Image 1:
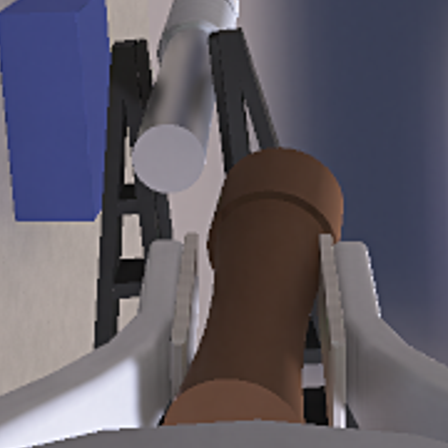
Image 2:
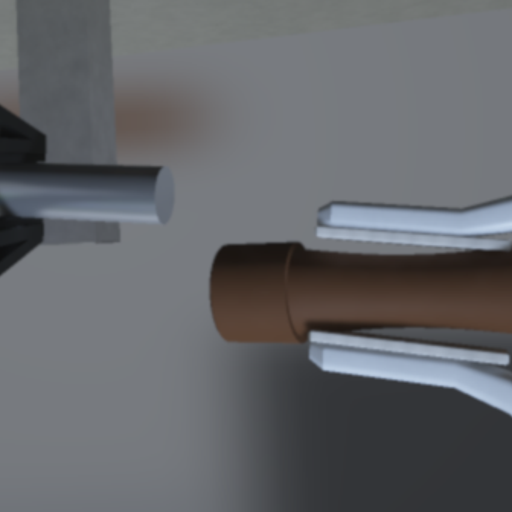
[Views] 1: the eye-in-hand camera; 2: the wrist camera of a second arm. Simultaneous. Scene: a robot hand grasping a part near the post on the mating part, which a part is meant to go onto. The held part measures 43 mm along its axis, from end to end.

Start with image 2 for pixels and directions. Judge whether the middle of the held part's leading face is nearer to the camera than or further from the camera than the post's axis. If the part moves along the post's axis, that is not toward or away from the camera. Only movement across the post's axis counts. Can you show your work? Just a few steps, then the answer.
Image 2: leading end at (227, 292), post at (165, 195)
Image 1: leading end at (281, 202), post at (168, 159)
Let g be the gap along the axis, d the offset away from image 2's camera, and s the offset downward in image 2
s ≈ 13.8 mm
In image 2 it looks 9.5 mm out along the axis: 0.94 g + 0.34 d - 0.02 s = 9.5
In image 1 it looks 1.7 mm out along the axis: 0.36 g - 0.9 d - 0.24 s = 1.7
Solving: g = 10.8 mm, d = -1.2 mm
=> nearer

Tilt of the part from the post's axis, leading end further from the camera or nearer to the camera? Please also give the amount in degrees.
further, 5°

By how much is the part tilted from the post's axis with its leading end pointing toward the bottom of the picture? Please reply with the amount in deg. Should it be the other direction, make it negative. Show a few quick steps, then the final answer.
Leading end at (227, 292)
30 mm back along its center line: (445, 290)
If it were straight, that would be at (449, 311)
The difference has a component of 21.8 px toward the top of the picture
At about 7.78 px/mm, that's 21.8 / 7.78 = 2.8 mm
Its rear end leans asin(2.8 / 30) = 5° that way, so its leading end points toward the bottom of the picture
=> 5
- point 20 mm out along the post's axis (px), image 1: (152, 224)
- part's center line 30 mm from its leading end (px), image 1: (251, 353)
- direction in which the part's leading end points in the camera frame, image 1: [0.16, -0.33, 0.93]
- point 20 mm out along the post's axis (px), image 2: (296, 200)
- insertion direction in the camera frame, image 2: [-0.91, -0.01, 0.42]
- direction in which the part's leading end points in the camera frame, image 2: [-0.87, 0.10, 0.49]
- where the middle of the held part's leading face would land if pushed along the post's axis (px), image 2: (157, 286)
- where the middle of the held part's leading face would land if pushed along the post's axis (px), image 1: (281, 168)
